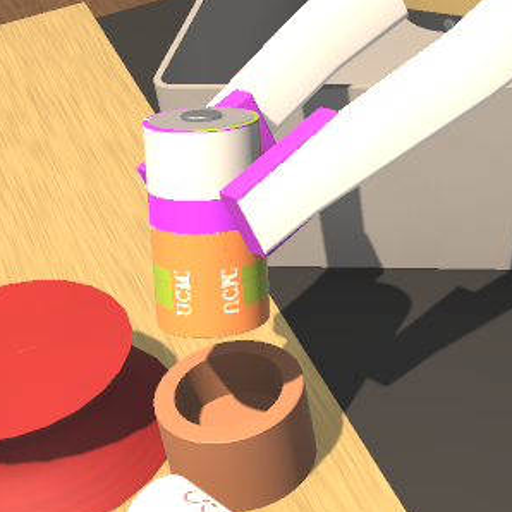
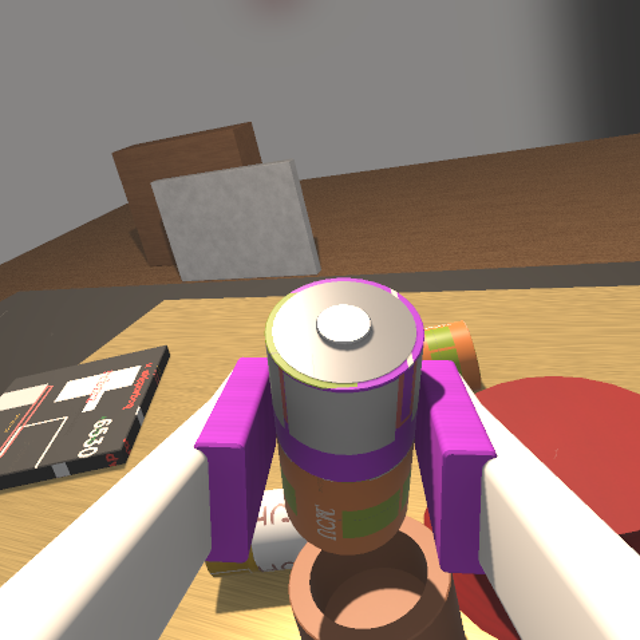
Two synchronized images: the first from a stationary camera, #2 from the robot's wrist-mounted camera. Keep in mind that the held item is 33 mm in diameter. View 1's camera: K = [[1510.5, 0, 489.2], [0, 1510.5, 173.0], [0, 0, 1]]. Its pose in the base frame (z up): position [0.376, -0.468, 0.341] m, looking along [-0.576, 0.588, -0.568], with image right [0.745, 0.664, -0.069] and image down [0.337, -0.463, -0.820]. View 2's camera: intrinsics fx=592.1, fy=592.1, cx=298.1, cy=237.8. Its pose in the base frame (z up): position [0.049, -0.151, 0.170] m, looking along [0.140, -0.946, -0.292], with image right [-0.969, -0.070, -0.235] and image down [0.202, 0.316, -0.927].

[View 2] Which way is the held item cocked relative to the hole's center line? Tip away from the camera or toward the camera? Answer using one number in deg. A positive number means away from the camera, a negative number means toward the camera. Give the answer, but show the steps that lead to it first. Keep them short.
If it were straight, the held item would be seen about 49° from end-on
It's seen about 31° from end-on
Its rear end leans 49 - 31 = 18° toward the camera, so its tip points away from the camera
=> +18

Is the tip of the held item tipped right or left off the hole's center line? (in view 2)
Left
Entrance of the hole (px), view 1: (228, 388)
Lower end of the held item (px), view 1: (213, 319)
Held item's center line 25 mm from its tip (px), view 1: (208, 238)
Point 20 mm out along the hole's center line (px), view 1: (217, 339)
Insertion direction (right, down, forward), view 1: [0.07, 0.82, 0.57]
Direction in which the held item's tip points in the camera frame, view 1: [0.01, 0.97, 0.25]
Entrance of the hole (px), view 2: (367, 572)
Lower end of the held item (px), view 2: (345, 493)
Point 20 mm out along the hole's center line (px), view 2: (352, 516)
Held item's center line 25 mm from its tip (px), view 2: (344, 435)
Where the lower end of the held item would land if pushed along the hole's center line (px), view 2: (366, 572)
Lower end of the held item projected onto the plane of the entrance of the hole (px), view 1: (229, 389)

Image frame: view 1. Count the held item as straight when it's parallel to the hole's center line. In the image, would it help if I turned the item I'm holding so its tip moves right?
Yes
